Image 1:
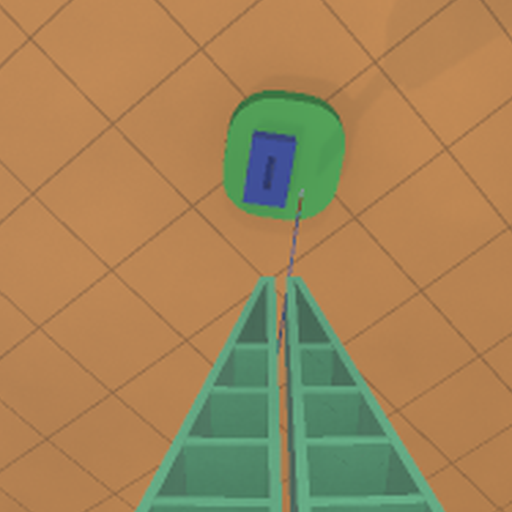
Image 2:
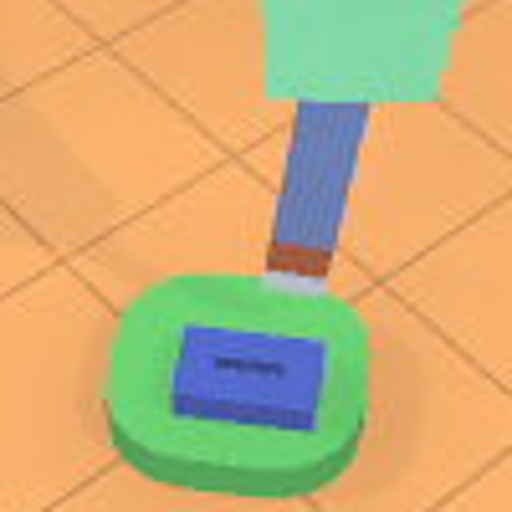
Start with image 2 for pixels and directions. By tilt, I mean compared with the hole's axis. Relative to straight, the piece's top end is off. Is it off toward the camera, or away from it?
toward
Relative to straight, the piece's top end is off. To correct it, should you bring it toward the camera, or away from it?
away
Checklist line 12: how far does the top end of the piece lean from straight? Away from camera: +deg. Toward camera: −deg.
-6°
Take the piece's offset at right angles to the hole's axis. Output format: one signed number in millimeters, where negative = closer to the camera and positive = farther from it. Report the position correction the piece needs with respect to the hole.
-7.6
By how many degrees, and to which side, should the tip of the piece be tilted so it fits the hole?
5° to the right
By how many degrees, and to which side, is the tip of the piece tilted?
5° to the left
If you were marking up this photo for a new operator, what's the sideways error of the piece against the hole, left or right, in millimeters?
Right, 4.9 mm
